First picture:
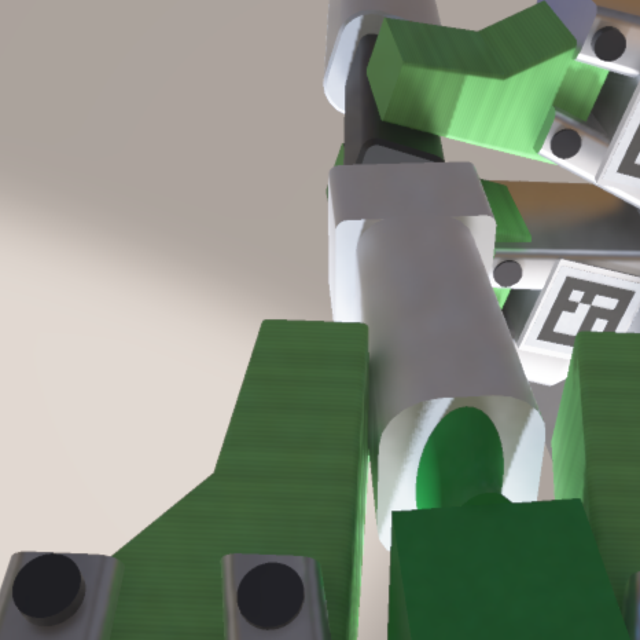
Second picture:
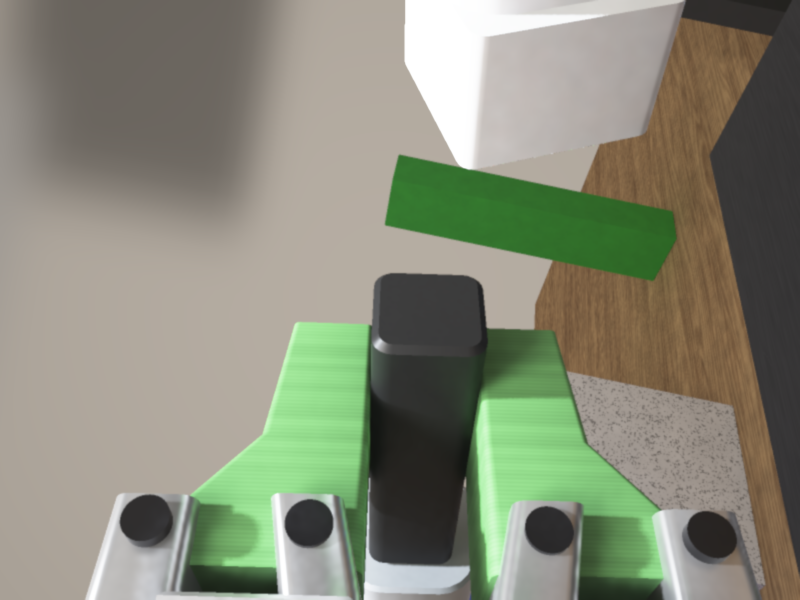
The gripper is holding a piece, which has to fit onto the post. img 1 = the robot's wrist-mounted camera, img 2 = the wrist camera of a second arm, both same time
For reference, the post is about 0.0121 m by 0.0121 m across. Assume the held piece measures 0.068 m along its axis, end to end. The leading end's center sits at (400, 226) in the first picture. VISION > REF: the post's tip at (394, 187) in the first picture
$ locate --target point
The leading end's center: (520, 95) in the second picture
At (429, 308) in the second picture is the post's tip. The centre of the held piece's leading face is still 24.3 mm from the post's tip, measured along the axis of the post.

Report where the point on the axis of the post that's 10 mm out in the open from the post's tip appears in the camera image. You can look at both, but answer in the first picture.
(397, 221)
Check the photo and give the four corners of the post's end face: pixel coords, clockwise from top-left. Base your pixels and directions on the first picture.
(369, 142), (444, 164), (418, 231), (345, 210)
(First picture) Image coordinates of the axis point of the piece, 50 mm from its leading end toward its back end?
(479, 567)
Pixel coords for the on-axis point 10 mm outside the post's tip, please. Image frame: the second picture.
(435, 236)
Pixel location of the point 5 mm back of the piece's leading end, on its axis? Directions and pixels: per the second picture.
(527, 44)
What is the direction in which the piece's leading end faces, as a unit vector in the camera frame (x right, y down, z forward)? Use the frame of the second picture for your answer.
[0.01, 0.64, 0.77]
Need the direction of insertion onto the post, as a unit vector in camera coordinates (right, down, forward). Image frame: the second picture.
[-0.03, 0.71, 0.71]
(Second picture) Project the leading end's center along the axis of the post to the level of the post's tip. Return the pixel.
(488, 294)
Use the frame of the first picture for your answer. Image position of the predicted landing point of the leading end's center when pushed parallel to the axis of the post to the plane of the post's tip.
(393, 141)
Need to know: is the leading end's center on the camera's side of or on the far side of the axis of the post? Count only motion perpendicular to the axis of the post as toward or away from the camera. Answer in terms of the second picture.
Far side
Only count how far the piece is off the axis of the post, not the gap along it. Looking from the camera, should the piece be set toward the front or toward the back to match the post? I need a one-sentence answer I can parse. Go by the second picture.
It should be set toward the front.
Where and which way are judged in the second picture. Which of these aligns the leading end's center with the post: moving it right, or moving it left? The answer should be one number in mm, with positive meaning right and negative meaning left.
-6.0
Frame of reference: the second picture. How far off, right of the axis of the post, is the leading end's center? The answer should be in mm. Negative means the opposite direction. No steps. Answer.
6.0
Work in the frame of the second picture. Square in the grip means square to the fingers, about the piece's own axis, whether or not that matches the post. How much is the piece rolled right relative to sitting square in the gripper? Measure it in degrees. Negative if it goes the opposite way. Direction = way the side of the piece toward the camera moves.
-1
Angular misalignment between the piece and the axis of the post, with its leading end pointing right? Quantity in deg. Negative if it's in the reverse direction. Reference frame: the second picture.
1
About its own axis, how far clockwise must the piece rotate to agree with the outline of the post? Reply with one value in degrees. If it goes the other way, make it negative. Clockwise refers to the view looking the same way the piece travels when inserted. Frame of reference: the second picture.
17
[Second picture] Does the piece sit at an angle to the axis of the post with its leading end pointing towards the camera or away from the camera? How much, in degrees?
Away, 6 degrees
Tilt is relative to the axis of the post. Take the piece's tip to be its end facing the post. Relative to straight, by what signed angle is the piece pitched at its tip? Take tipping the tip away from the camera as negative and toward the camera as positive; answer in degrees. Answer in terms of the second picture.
-6°
